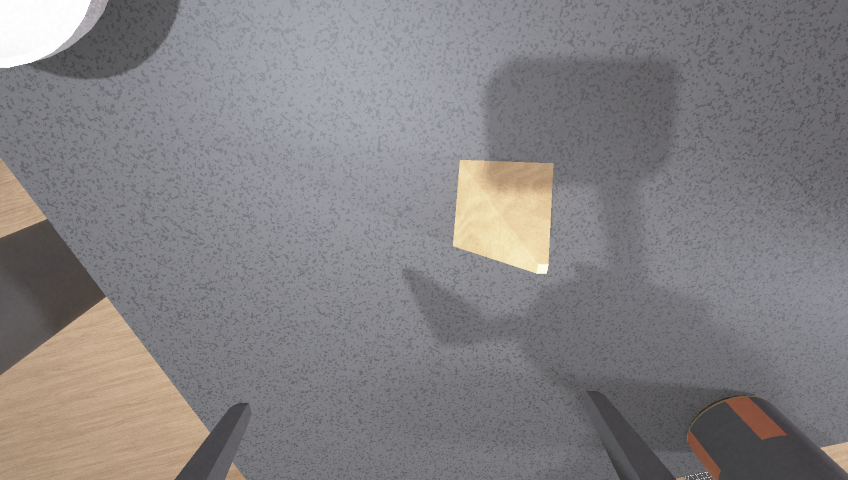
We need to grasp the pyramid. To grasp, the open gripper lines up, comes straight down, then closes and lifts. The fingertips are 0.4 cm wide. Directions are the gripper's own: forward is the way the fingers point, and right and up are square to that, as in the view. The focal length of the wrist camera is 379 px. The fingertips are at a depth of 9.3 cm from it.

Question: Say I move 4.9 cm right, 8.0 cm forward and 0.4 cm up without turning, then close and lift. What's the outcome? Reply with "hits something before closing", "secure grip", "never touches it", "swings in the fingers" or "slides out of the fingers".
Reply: secure grip

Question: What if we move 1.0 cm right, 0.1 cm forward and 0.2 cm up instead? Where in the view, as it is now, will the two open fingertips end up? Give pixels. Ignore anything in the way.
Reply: [293, 398] and [625, 386]

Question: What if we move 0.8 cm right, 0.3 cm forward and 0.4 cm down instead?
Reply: [290, 408] and [608, 397]
